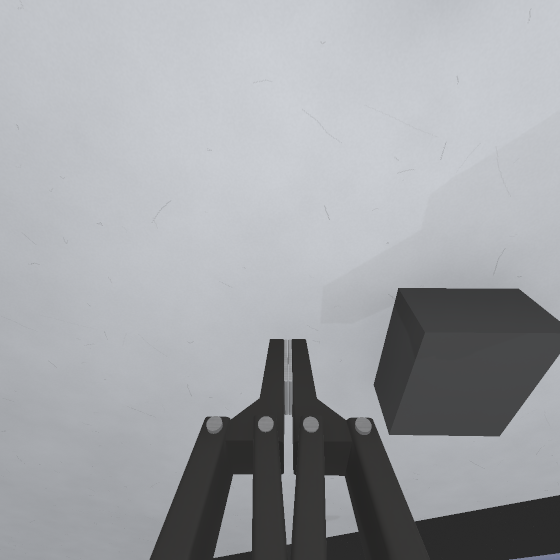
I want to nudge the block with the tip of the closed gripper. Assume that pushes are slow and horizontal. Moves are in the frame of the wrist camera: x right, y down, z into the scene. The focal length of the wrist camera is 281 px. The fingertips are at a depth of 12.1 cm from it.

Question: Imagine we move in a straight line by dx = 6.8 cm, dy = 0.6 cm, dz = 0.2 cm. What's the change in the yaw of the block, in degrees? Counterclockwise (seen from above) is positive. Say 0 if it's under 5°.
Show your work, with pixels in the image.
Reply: The push goes from [287, 356] to [444, 368].
In the image, it goes mostly right.
The center of mass is at [450, 365]. Projected to the push's height, it's at [453, 368].
The push's line passes through the center of mass.
Pushing right, through the center of mass, slides it with almost no turn.
Answer: 0
